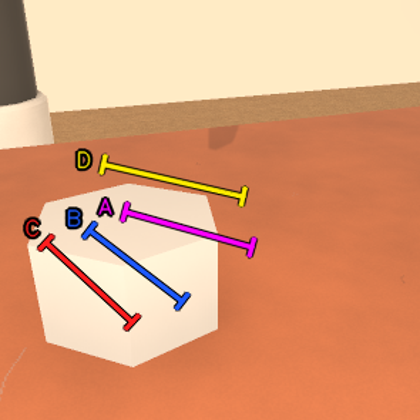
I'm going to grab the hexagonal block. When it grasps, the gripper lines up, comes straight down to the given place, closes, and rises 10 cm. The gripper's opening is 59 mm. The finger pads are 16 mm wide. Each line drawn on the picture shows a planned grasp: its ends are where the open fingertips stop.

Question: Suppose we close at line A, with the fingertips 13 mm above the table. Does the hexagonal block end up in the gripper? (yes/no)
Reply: no
